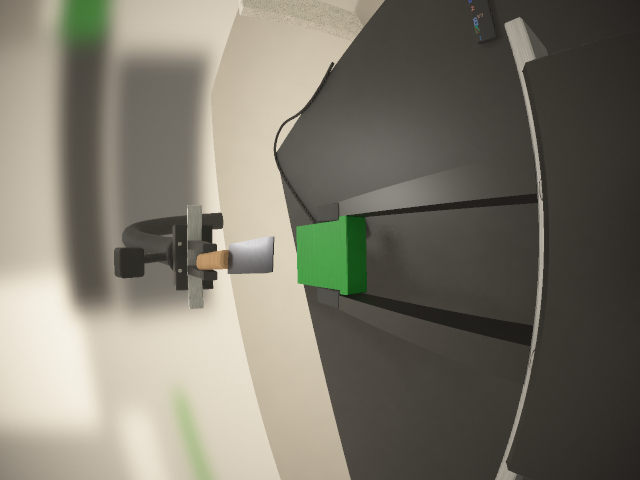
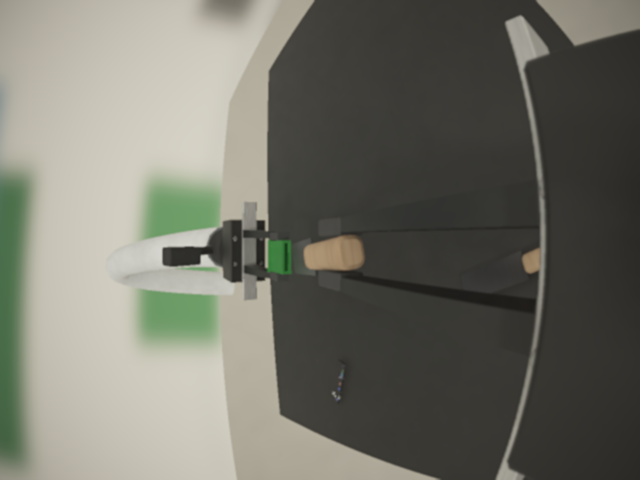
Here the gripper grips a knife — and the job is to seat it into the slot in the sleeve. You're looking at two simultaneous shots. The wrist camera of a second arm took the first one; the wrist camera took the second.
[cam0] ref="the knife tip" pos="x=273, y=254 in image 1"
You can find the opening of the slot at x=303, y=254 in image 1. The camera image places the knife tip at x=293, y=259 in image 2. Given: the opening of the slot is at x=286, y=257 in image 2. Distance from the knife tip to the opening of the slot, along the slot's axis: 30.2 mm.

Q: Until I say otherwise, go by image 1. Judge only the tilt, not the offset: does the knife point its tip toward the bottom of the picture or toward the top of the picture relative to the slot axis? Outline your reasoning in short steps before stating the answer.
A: Tip at x=273, y=254
50 mm back along its center line: x=237, y=258
If it were straight, that would be at x=245, y=253
The difference has a component of 4.4 px toward the bottom of the picture
At about 1.28 px/mm, that's 4.4 / 1.28 = 3.4 mm
Its rear end leans asin(3.4 / 50) = 4° that way, so its tip points toward the top of the picture
=> Up
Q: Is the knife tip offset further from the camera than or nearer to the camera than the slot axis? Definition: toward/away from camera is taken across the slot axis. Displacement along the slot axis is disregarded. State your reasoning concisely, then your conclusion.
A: Image 1: tip at x=273, y=254, slot at x=303, y=254
Image 2: tip at x=293, y=259, slot at x=286, y=257
Let g be the gap along the axis, d the offset away from image 1's camera, and s the offset downward in image 1
s ≈ -0.3 mm
In image 1 it looks 19.7 mm out along the axis: 0.52 g - 0.85 d = 19.7
In image 2 it looks 6.0 mm out along the axis: 0.34 g + 0.93 d - 0.13 s = 6.0
Solving: g = 30.3 mm, d = -4.7 mm
=> Nearer
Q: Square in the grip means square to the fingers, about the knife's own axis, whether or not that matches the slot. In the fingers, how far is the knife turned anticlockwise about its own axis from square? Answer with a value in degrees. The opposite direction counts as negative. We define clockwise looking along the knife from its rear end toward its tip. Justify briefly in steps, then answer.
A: Across its tip, its midline runs from x=272, y=271 to x=273, y=236
Square in the fingers, that would run from x=274, y=271 to x=272, y=236
So it's rolled about 7° anticlockwise
=> 7
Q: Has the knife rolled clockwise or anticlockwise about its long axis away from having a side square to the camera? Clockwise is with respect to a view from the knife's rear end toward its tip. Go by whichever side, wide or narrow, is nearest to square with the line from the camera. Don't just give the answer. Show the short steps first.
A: Across its tip, its midline runs from x=272, y=271 to x=273, y=236
Square to the camera, that would run from x=275, y=271 to x=271, y=236
So it's rolled about 11° anticlockwise
=> Anticlockwise
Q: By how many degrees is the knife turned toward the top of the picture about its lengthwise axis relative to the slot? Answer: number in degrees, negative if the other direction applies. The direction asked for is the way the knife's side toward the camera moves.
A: 6
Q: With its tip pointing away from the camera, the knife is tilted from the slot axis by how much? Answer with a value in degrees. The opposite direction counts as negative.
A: 9
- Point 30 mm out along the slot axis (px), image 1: x=279, y=254
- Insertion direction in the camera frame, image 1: [0.57, -0.04, -0.82]
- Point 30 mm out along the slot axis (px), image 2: x=298, y=258
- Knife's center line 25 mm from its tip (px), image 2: x=300, y=258
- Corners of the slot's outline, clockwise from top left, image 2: x=284, y=243, x=288, y=243, x=288, y=271, x=284, y=271
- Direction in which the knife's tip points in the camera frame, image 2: [-0.29, 0.08, 0.95]
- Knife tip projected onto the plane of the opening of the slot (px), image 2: x=282, y=257
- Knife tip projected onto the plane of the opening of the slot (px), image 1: x=296, y=254
